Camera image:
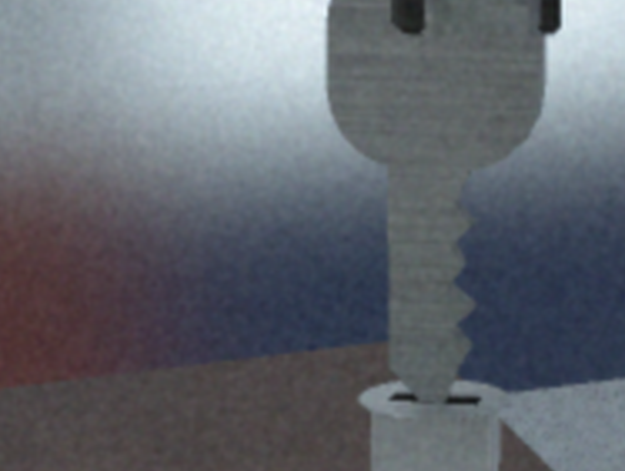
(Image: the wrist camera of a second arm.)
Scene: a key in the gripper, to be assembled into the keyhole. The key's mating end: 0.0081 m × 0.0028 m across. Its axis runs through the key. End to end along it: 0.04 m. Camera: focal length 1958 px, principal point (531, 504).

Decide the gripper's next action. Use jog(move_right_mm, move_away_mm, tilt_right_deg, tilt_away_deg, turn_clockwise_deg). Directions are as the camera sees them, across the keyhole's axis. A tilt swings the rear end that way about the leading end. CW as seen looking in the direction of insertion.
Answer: jog(0.0, 0.0, 0, 0, 0)
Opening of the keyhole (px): (435, 399)
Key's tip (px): (435, 397)
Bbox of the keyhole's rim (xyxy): [388, 392, 482, 405]
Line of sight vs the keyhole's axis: 75 deg
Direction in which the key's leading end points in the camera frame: [-0.02, 0.95, 0.32]

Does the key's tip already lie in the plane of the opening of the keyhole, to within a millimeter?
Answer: Yes
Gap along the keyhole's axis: 0 mm
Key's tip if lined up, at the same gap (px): (435, 397)
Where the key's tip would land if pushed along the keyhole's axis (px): (435, 399)
